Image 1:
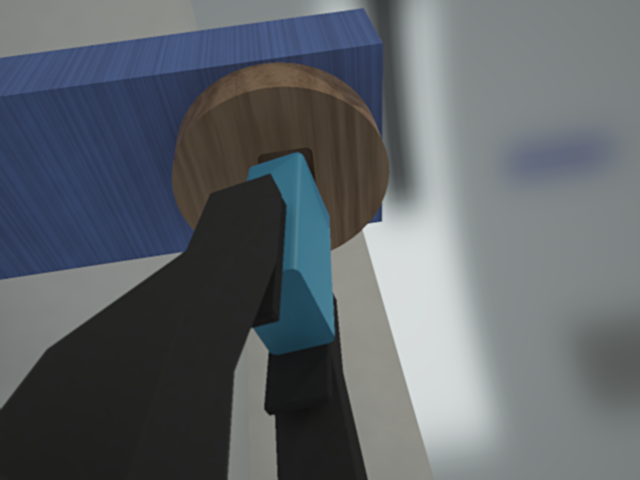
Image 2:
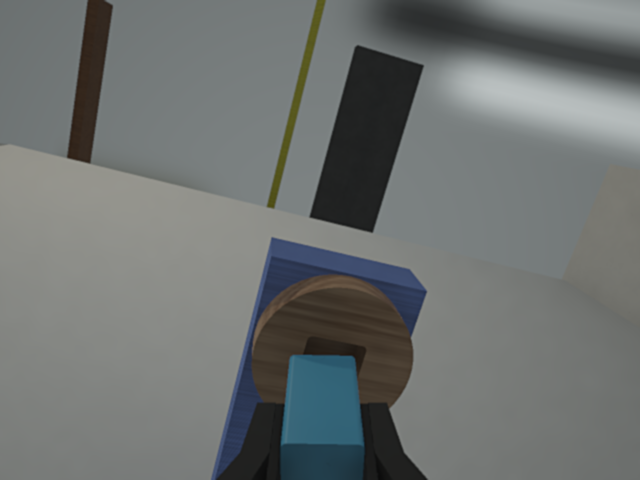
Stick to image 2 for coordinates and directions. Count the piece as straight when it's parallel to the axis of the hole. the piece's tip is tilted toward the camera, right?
yes
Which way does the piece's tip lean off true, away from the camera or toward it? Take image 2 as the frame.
Toward
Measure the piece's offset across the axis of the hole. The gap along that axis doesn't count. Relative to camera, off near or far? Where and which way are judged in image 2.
Near
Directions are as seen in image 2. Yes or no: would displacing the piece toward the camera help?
No
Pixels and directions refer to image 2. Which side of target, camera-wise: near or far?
Near.
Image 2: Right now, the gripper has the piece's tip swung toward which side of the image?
Right
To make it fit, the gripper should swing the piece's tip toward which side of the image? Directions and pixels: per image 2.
Left
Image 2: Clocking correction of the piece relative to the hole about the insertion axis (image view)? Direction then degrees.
CW 14 deg
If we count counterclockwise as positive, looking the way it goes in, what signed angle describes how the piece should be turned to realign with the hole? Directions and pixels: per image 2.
-14°
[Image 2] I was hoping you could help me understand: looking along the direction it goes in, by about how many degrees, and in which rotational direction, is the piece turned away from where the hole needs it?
14° counterclockwise
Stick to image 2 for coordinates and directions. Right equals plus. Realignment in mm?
4.5 mm
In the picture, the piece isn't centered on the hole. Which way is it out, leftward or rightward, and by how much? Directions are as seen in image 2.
Leftward, 4.5 mm
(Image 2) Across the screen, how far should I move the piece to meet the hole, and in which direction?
4.5 mm to the right
